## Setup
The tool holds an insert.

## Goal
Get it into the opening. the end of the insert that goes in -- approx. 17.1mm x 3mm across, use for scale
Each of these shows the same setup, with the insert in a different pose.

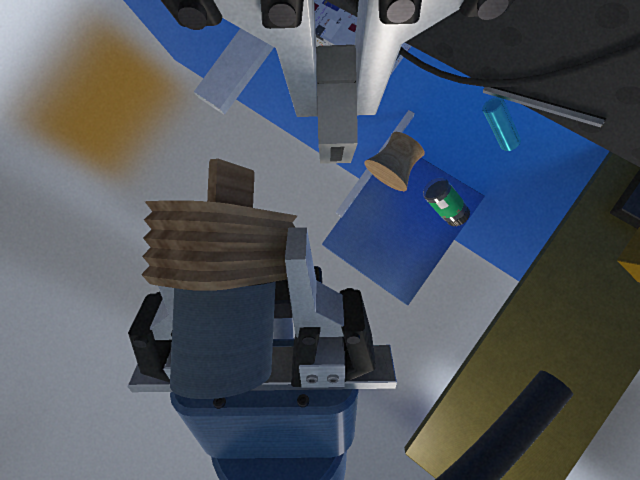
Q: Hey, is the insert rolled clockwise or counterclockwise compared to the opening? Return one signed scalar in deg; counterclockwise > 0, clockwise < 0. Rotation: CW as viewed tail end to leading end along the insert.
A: 24
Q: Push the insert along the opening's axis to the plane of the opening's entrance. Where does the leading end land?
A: (233, 163)
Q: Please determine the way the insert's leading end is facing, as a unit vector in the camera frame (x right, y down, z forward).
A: [0.05, -1.00, 0.00]

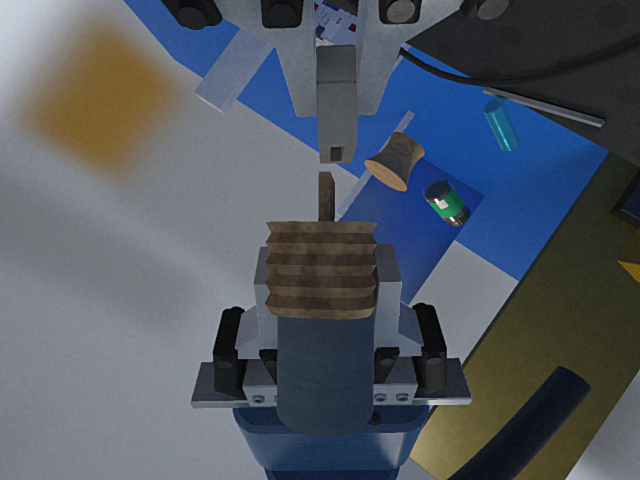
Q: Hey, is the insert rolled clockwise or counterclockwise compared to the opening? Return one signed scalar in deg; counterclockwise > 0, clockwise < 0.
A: 5
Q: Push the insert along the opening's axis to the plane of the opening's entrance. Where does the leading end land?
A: (327, 155)
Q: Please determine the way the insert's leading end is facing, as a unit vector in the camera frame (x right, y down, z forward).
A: [0.01, -1.00, 0.00]

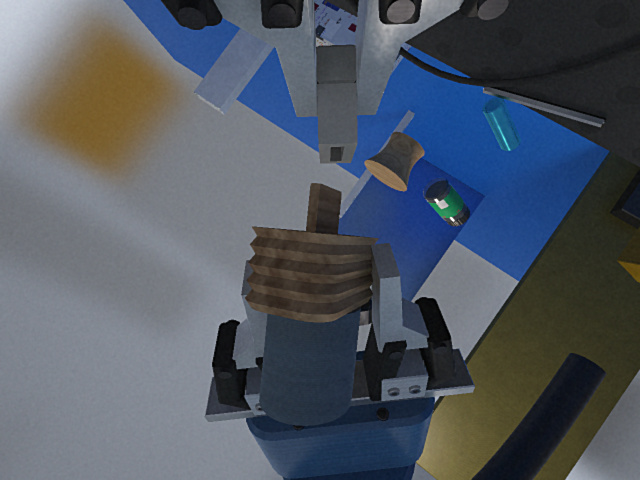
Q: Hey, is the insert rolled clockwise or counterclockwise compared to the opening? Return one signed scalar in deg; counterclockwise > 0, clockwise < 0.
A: 23
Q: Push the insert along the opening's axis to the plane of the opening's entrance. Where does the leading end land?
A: (326, 159)
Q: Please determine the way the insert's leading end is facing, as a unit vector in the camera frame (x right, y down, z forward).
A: [0.10, -0.99, -0.03]

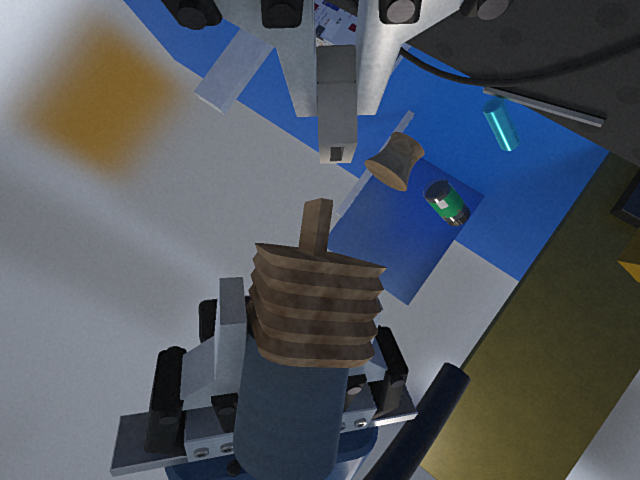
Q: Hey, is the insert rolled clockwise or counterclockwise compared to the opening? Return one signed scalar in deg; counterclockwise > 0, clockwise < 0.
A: -17
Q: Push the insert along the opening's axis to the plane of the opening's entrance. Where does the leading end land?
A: (316, 148)
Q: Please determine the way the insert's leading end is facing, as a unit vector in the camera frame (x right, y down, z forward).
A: [0.14, -0.99, -0.02]

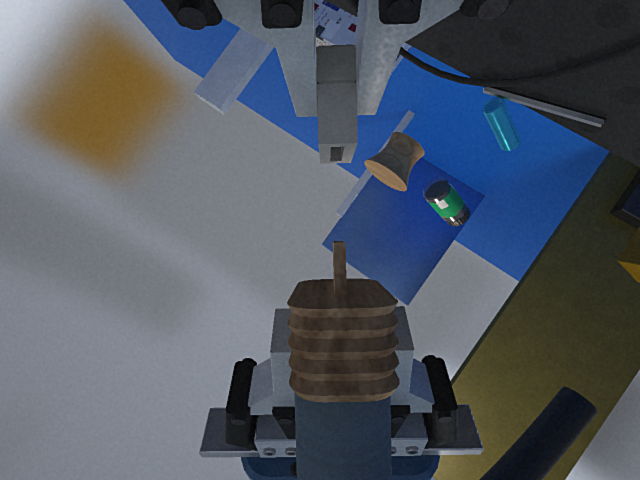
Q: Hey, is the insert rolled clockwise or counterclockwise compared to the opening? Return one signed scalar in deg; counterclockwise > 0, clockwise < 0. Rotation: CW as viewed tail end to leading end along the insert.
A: 0
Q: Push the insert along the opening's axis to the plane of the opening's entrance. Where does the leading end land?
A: (336, 154)
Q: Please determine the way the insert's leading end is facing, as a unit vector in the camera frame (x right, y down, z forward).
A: [-0.02, -1.00, -0.02]

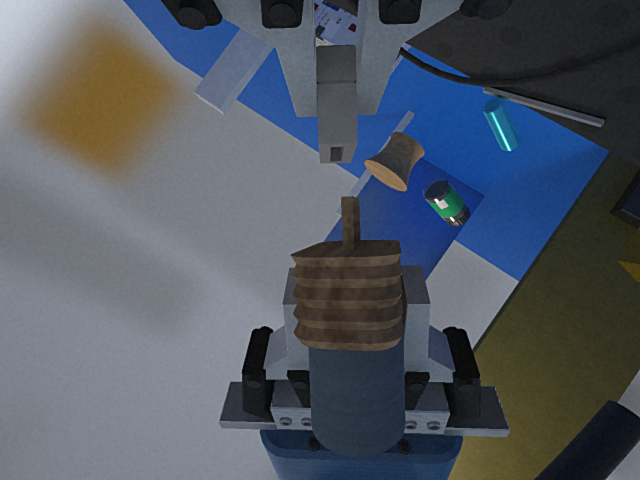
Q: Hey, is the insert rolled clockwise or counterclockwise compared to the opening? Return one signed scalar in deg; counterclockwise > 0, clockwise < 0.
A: 11
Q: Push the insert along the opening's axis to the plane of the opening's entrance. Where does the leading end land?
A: (349, 153)
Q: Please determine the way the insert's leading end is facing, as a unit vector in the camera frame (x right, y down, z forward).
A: [-0.04, -1.00, -0.07]

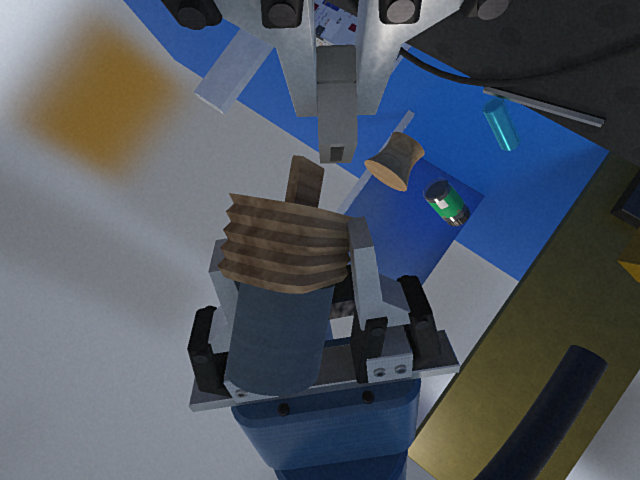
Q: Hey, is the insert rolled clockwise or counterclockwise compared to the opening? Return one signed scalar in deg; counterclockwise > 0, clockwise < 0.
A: 20
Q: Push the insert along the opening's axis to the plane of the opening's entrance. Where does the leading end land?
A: (309, 159)
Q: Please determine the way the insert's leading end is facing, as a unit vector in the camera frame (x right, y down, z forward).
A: [0.17, -0.98, -0.06]

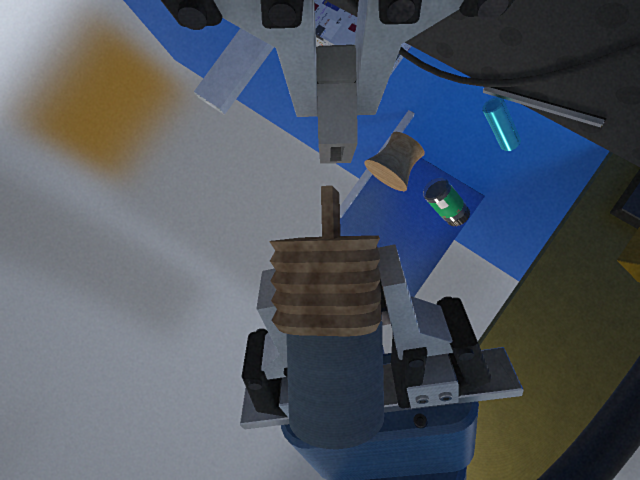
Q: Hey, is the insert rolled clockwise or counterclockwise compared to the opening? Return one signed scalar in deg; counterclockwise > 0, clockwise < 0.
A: 8
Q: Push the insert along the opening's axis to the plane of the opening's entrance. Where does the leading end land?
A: (330, 154)
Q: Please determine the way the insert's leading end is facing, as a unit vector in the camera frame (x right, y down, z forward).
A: [-0.03, -1.00, -0.03]
